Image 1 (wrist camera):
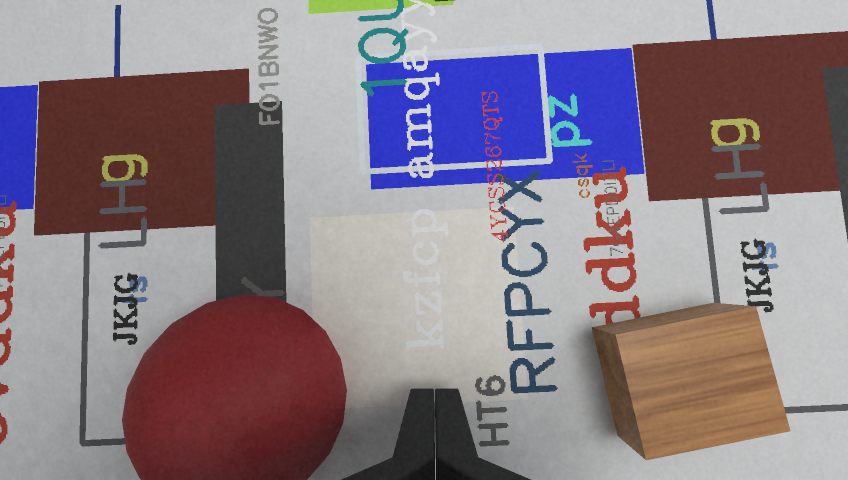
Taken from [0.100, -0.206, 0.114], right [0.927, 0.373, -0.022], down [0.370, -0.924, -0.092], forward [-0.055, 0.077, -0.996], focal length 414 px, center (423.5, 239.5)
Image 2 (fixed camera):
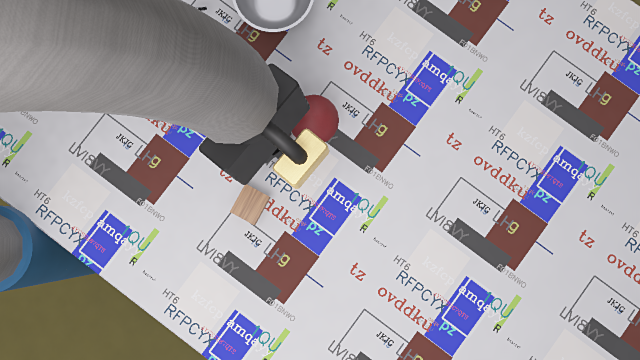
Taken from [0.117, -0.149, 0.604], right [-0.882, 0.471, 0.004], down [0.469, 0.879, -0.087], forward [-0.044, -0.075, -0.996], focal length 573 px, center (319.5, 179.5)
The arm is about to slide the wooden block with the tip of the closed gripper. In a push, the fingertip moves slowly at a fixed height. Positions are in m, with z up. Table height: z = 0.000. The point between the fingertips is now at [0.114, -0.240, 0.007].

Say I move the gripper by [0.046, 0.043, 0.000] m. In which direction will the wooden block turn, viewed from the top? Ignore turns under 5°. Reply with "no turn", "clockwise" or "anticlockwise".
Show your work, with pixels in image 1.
The push goes from [434, 424] to [671, 332].
In image 1, it goes mostly right.
The center of mass is at [682, 374].
The push's line passes above the center of mass.
Pushing right, above the center of mass, turns it clockwise.
Answer: clockwise

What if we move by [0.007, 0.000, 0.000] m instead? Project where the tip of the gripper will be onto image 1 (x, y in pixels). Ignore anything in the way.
[460, 435]
